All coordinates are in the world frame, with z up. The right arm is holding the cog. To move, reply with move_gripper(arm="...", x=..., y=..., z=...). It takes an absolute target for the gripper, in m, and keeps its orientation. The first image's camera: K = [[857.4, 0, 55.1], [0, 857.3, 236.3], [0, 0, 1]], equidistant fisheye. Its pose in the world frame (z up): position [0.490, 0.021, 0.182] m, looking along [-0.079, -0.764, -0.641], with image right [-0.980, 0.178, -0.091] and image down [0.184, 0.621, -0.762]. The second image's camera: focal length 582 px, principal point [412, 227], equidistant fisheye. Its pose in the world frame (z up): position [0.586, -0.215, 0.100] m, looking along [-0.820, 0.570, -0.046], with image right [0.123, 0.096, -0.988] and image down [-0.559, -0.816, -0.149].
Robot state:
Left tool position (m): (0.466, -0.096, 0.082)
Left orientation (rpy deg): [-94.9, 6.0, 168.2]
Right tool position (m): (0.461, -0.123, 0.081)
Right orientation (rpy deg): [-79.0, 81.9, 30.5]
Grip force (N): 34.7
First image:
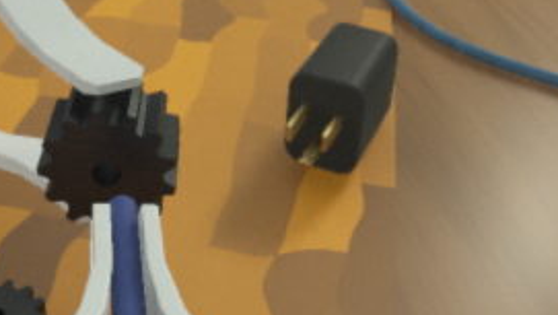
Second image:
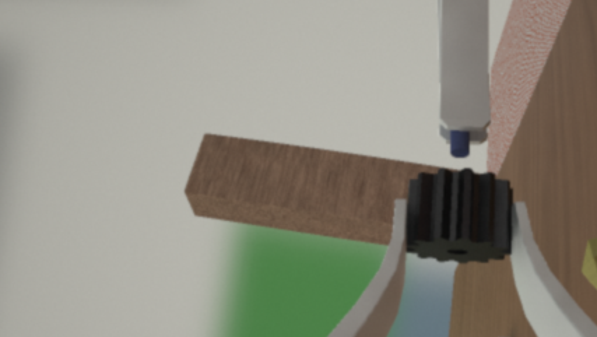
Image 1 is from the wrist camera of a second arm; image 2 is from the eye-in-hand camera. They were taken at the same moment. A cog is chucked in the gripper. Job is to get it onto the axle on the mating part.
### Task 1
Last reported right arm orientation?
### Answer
[-79.0, 81.9, 30.5]
